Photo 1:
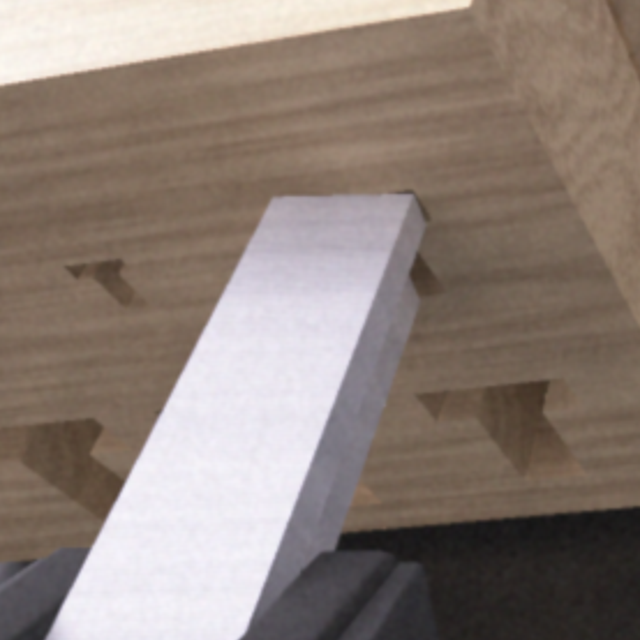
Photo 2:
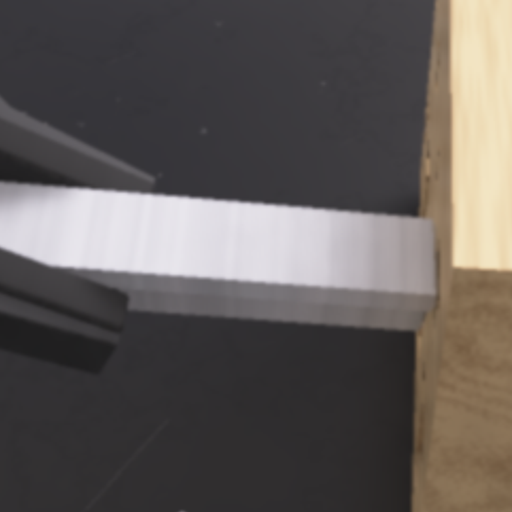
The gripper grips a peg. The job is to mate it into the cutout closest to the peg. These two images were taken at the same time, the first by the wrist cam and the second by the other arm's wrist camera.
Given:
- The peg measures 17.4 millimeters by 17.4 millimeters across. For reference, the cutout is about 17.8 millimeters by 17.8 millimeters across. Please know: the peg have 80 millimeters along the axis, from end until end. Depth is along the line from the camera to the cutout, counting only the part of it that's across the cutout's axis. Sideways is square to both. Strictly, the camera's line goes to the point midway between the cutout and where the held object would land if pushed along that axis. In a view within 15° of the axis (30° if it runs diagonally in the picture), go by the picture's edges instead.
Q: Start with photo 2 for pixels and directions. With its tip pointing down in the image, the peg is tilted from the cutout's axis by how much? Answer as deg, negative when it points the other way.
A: 1
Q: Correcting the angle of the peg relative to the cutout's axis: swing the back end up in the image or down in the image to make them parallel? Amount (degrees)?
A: Down, 1 degree
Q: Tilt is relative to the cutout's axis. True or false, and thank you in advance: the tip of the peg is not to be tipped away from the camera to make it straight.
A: True
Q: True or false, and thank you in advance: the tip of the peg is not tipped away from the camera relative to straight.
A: False
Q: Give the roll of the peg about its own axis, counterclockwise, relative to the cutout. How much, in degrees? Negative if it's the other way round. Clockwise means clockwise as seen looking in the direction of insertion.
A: -10
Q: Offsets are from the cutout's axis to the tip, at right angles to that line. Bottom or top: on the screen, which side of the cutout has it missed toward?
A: top
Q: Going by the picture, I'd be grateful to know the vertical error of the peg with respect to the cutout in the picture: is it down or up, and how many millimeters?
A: Up, 2.0 mm
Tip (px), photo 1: (370, 247)
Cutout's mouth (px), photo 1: (386, 250)
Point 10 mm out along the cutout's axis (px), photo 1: (365, 305)
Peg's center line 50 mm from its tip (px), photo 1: (245, 554)
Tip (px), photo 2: (429, 287)
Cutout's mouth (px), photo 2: (435, 298)
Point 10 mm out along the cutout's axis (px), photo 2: (382, 294)
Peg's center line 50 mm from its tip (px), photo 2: (157, 265)
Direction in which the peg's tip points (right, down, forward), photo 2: [0.99, 0.06, 0.11]
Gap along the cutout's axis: 1.3 mm
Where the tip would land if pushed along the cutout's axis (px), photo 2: (436, 287)
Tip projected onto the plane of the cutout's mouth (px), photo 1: (372, 240)
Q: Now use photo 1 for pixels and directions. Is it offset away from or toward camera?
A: Toward
